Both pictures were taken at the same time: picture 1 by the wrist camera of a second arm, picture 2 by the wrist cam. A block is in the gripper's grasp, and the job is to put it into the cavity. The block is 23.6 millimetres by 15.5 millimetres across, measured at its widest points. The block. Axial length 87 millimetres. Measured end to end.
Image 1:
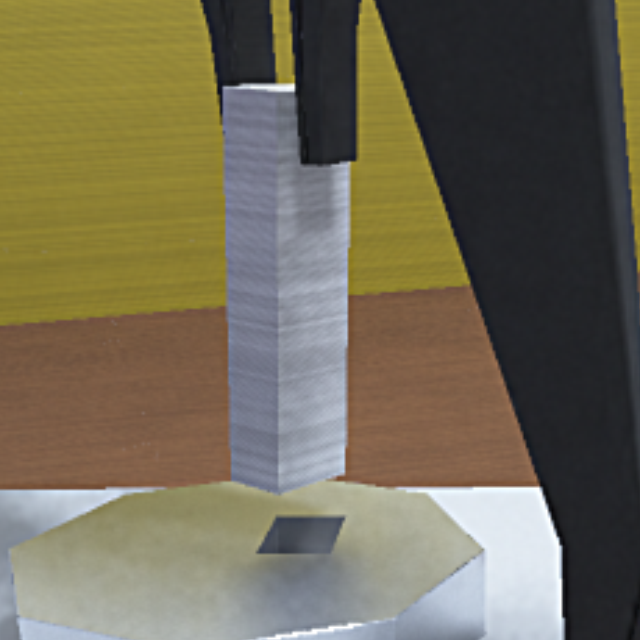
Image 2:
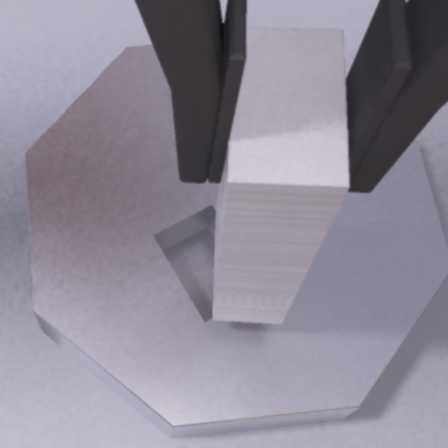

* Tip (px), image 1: (288, 477)
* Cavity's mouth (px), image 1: (302, 534)
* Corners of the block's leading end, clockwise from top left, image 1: (230, 480), (298, 460), (345, 473), (278, 495)
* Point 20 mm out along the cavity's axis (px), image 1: (296, 452)
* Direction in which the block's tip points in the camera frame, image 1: [-0.04, 0.90, 0.43]
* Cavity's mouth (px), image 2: (208, 261)
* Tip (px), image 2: (247, 271)
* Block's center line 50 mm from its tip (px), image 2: (265, 197)
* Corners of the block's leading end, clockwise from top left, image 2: (215, 222), (281, 225), (281, 324), (212, 320)
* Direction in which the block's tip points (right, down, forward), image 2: [0.08, 0.39, 0.92]
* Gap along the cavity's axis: 11.1 mm
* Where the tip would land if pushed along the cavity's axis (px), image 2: (242, 285)
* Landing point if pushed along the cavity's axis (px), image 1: (292, 520)
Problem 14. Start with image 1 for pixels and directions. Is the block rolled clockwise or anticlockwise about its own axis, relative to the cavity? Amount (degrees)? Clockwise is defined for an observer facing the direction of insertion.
Clockwise, 32.6 degrees
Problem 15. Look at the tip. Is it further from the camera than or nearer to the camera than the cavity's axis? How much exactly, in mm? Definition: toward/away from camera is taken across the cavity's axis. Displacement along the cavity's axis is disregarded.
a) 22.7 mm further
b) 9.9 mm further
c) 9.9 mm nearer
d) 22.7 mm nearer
b
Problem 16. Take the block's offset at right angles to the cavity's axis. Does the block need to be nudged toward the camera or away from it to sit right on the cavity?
Toward it
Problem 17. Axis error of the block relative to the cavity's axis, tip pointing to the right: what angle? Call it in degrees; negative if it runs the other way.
-4.1
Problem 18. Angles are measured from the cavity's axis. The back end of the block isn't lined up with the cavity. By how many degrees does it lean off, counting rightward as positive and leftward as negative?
+4.1°
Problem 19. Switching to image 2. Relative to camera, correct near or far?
Far
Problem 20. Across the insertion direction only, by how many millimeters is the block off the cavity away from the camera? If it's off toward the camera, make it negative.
-3.4 mm
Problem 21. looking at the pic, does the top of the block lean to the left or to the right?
left
